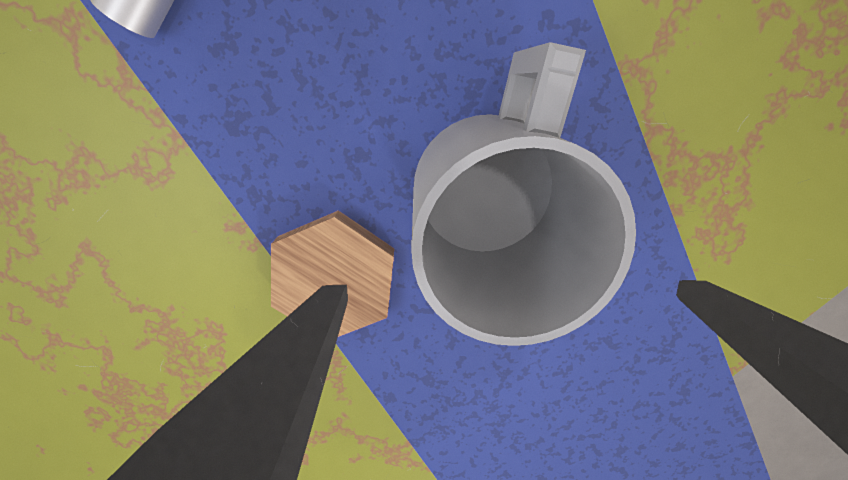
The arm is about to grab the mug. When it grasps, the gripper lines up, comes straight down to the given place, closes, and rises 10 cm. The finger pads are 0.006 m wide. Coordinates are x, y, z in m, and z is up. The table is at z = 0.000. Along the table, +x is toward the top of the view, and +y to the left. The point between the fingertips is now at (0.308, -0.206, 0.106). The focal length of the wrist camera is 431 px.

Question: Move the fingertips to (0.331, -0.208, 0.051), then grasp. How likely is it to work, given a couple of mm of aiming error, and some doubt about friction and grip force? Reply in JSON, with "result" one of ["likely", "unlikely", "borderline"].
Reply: {"result": "borderline"}

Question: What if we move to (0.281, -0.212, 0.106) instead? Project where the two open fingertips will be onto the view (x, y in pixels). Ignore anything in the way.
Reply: (370, 366) and (677, 362)

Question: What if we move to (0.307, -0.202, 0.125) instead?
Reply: (323, 328) and (704, 323)
